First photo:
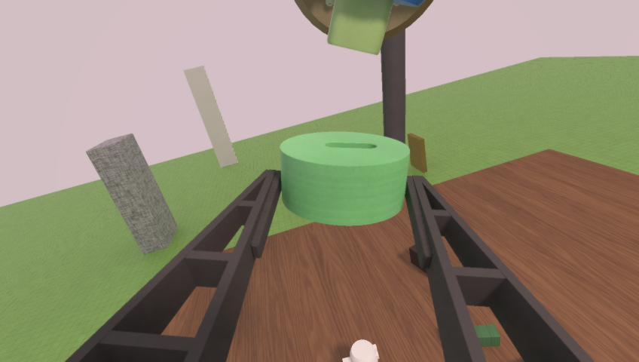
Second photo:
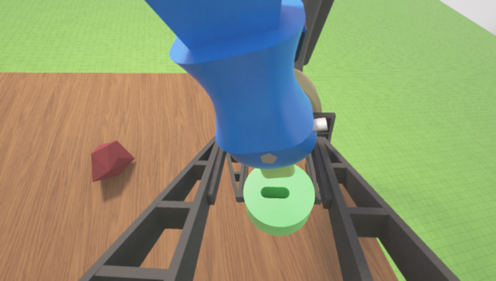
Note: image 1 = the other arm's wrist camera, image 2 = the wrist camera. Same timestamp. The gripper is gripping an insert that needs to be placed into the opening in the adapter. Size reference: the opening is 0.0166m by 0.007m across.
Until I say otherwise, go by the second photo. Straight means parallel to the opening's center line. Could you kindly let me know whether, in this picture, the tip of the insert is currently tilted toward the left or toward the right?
The tip is tilted toward the right.
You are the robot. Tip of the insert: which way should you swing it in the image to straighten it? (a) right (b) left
b
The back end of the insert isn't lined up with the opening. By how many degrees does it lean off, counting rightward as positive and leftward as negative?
-12°
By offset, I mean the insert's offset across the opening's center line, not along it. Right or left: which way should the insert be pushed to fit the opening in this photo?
It should be pushed to the left.
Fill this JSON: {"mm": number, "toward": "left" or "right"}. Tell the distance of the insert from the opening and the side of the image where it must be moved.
{"mm": 1.0, "toward": "left"}
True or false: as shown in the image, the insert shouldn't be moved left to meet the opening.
False
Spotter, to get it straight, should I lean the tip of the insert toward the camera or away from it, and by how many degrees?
Away from the camera, 4°
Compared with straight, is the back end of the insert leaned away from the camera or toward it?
Away from the camera
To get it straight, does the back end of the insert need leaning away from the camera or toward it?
Toward the camera
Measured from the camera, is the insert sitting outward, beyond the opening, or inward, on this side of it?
Inward
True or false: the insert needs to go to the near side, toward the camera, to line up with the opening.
False
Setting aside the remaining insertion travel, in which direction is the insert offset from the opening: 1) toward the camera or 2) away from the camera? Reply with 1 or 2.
1
